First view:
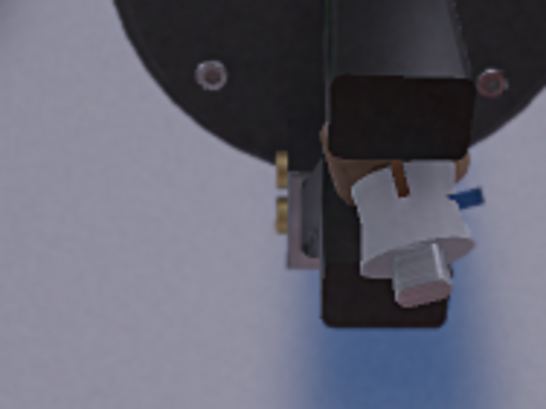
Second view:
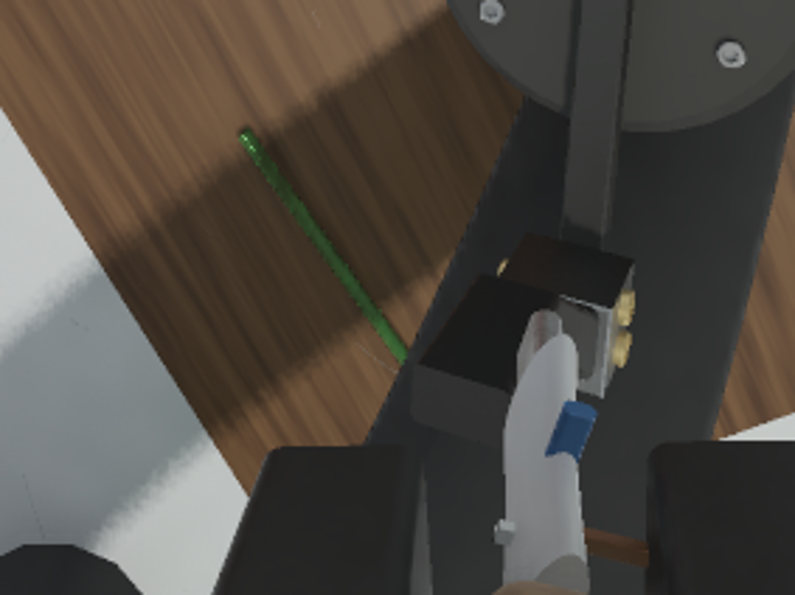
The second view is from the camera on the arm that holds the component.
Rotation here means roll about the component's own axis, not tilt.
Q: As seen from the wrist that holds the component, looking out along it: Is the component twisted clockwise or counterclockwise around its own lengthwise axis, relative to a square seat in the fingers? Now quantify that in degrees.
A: clockwise, 18°
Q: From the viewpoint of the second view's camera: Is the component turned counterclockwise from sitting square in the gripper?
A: no
